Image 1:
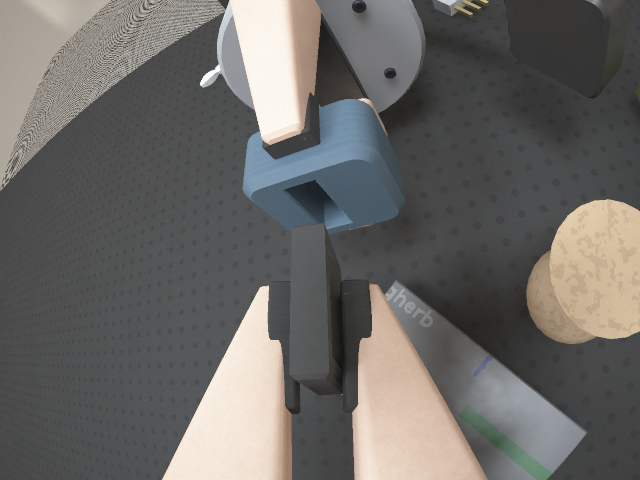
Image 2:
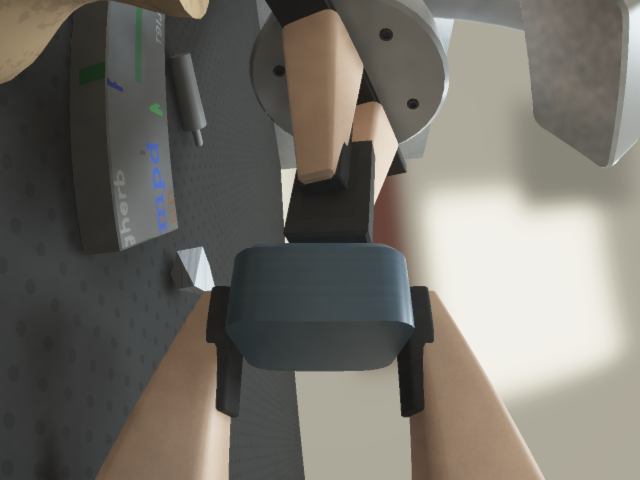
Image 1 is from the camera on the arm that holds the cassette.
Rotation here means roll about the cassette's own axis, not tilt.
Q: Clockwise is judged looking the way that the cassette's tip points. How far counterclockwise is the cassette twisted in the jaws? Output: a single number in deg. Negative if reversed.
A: 12
